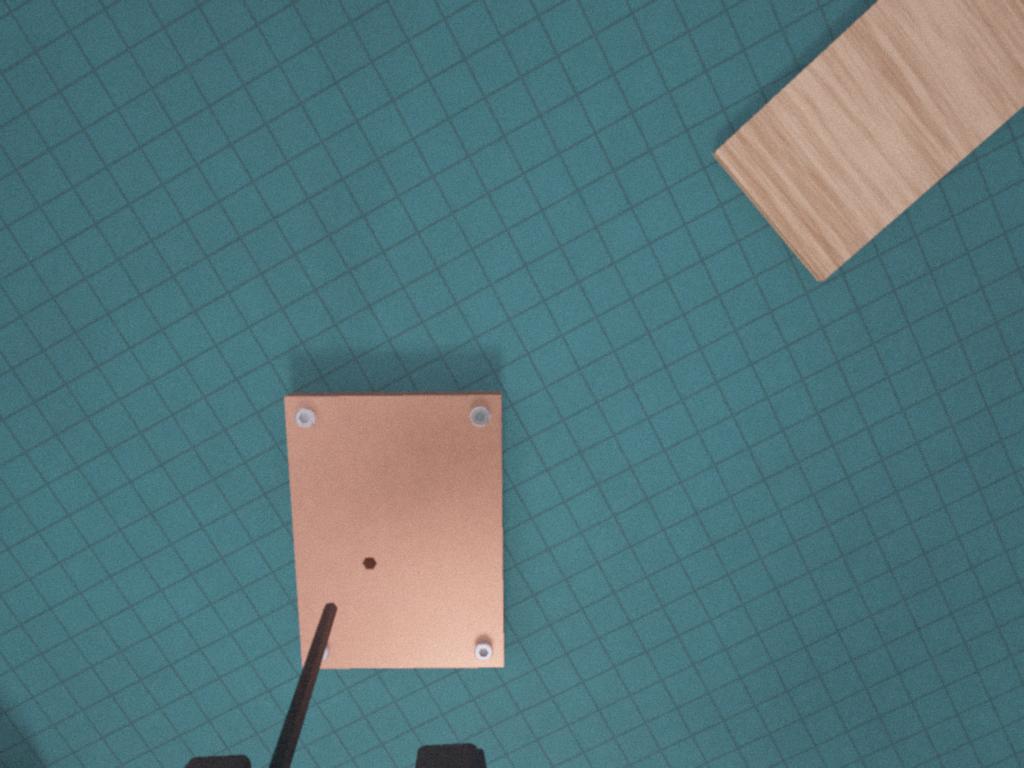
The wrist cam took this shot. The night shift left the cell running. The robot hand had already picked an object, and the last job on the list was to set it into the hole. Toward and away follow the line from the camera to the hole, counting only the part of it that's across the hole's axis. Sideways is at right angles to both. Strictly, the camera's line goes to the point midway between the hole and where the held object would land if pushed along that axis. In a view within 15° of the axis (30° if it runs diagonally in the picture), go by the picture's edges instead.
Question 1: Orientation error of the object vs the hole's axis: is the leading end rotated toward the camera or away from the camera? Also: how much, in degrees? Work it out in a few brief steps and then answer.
If it were straight, the object would be seen about 33° from end-on
It's seen about 30° from end-on
Its rear end leans 33 - 30 = 3° toward the camera, so its leading end points away from the camera
=> 3° away

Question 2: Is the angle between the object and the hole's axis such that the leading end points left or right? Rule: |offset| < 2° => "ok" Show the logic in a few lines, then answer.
Leading end at [330, 608]
30 mm back along its center line: [302, 694]
If it were straight, that would be at [280, 696]
The difference has a component of 18.8 px right
At about 5.58 px/mm, that's 18.8 / 5.58 = 3.4 mm
Its rear end leans asin(3.4 / 30) = 7° that way, so its leading end points left
=> Left
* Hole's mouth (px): [369, 563]
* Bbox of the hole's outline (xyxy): [362, 557, 376, 569]
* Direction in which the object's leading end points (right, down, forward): [-0.13, -0.14, 0.98]

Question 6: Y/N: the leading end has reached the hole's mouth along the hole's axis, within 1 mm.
No
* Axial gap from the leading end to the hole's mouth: 24.6 mm
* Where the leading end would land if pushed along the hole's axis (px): [357, 560]
